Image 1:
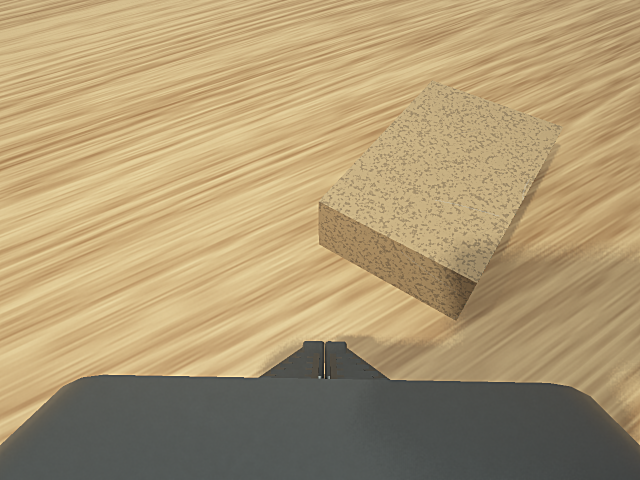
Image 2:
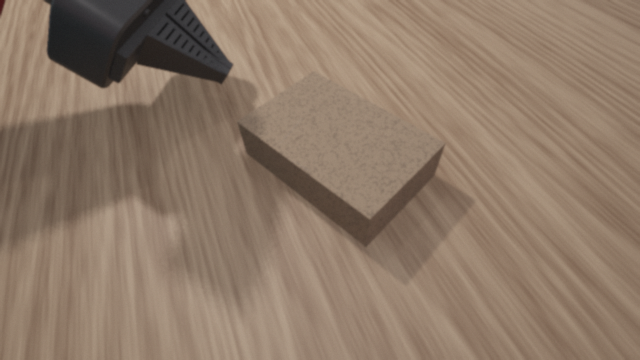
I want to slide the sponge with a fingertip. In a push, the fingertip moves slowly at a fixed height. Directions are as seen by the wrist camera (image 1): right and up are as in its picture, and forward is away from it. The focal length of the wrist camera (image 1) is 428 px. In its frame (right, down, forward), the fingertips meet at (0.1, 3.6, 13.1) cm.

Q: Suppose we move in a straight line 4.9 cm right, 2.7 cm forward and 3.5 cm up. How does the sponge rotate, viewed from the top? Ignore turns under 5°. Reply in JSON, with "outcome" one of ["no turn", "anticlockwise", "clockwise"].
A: {"outcome": "anticlockwise"}
